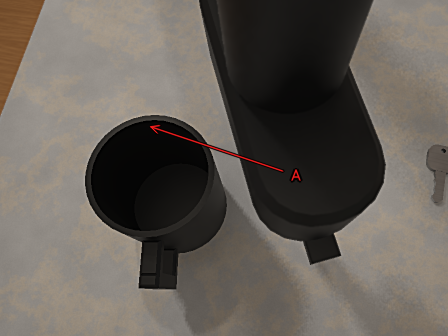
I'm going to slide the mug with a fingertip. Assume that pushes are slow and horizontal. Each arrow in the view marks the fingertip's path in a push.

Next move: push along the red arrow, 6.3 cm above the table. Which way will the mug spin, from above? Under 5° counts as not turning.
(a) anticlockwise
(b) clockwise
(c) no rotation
a
